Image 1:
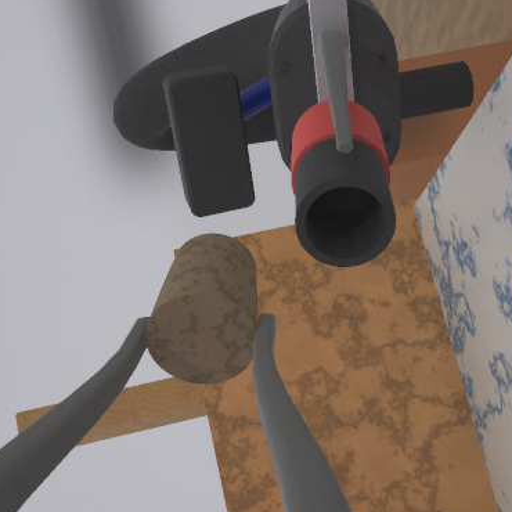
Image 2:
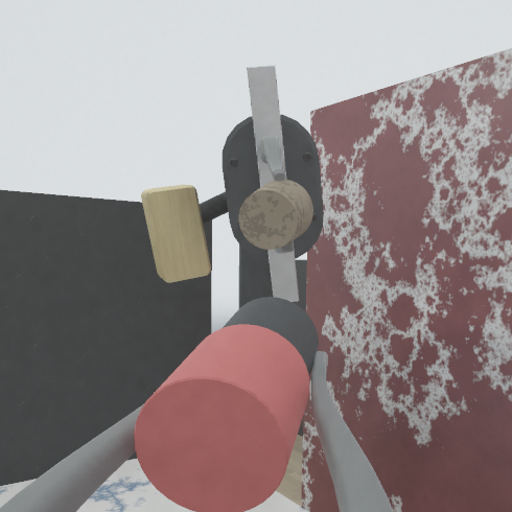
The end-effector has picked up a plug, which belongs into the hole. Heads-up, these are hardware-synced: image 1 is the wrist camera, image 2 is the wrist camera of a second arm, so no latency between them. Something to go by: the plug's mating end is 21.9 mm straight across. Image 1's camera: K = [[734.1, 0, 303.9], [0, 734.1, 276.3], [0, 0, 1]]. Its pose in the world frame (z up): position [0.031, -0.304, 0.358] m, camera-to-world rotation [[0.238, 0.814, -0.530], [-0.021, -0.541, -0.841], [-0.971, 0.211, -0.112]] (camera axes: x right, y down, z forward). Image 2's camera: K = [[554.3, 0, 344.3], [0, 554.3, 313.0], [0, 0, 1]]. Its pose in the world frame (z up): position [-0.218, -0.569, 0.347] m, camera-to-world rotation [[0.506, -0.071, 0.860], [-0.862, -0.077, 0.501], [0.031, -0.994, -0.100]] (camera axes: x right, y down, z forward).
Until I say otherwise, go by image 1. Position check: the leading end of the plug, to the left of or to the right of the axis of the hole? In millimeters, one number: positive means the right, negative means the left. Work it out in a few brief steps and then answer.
Leading end at (215, 269), hole at (345, 223)
Gap along the axis ≈ 28.9 mm
Pushed straight in, it lands at (225, 215)
Its miss has a component of 120.0 px to the left
Scale that way ≈ 3.62 px/mm
Offset = 120.0 / 3.62 = 33.1 mm
Answer: -33.1
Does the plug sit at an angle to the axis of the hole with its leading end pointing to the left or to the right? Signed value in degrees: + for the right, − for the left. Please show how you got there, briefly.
Leading end at (215, 269)
20 mm back along its center line: (206, 316)
If it were straight, that would be at (206, 316)
The difference has a component of 0.0 px to the right
At about 4.6 px/mm, that's 0.0 / 4.6 = 0.0 mm
Its tail end leans asin(0.0 / 20) = 0° that way
Answer: 0
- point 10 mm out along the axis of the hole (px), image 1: (347, 241)
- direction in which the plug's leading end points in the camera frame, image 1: [0.00, -0.52, 0.85]
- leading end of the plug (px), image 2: (267, 220)
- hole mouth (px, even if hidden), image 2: (272, 341)
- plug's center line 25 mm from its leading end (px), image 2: (281, 211)
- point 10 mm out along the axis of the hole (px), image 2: (278, 330)
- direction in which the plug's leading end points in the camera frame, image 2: [-0.08, 0.30, -0.95]
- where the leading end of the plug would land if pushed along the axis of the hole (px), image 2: (246, 234)
